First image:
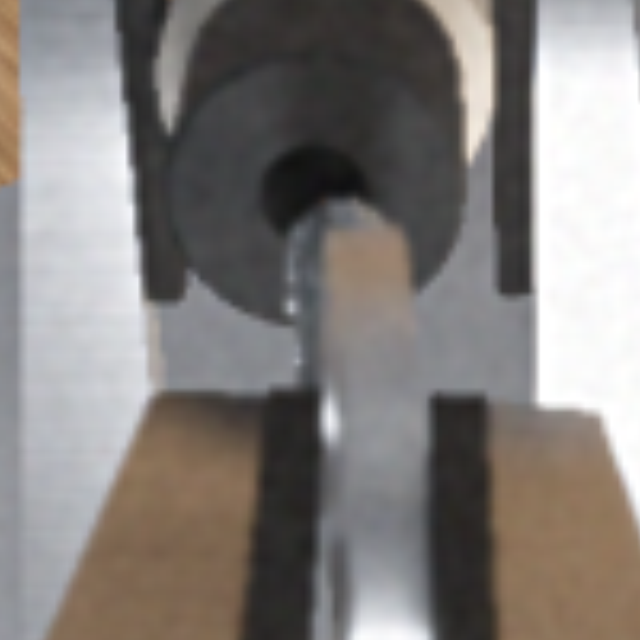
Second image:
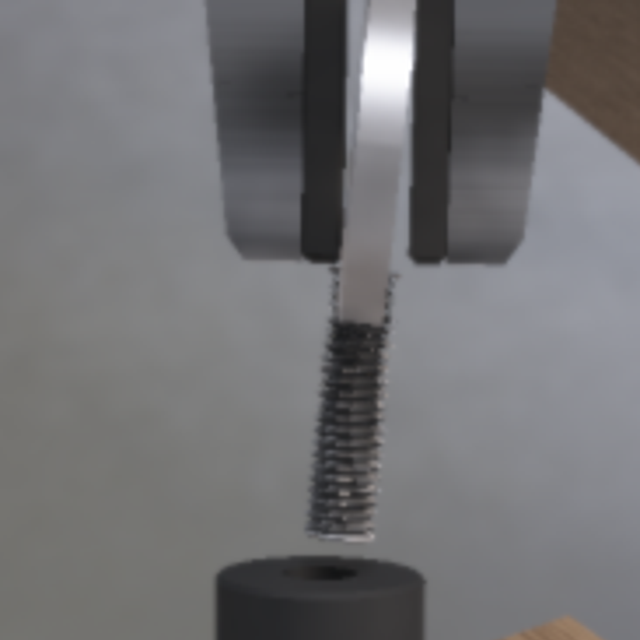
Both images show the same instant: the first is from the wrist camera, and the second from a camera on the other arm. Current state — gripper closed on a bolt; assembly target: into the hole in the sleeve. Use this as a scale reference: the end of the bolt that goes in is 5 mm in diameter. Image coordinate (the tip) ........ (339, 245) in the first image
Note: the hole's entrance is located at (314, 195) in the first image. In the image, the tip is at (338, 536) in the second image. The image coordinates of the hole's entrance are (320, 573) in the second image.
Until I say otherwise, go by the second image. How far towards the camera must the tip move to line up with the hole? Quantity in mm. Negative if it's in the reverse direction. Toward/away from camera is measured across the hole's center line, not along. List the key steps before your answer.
The second image: tip at (338, 536), hole at (320, 573)
The first image: tip at (339, 245), hole at (314, 195)
Let g be the gap along the axis, d the offset away from the second image's camera, and s the offset to the right in the second image
s ≈ 1.2 mm
In the second image it looks 2.5 mm out along the axis: 0.98 g + 0.18 d = 2.5
In the first image it looks 2.2 mm out along the axis: 0.4 g - 0.91 d - 0.12 s = 2.2
Solving: g = 2.8 mm, d = -1.3 mm
So: -1.3
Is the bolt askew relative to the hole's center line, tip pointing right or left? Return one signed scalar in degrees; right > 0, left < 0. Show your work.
Tip at (338, 536)
30 mm back along its center line: (384, 69)
If it were straight, that would be at (345, 66)
The difference has a component of 39.0 px right
At about 15.7 px/mm, that's 39.0 / 15.7 = 2.5 mm
Its tail end leans asin(2.5 / 30) = 5° that way, so its tip points left
So: -5
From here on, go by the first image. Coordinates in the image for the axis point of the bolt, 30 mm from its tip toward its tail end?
(378, 562)
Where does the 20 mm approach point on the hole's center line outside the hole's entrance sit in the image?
(295, 384)
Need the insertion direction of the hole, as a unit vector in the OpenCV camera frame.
[0.00, -0.43, 0.90]
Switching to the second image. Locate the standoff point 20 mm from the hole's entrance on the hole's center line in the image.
(323, 274)
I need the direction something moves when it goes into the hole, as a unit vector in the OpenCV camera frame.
[-0.01, 0.97, 0.25]
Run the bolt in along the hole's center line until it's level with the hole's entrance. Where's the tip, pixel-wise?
(338, 577)
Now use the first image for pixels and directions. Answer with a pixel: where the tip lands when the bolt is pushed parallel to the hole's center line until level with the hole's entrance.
(340, 222)
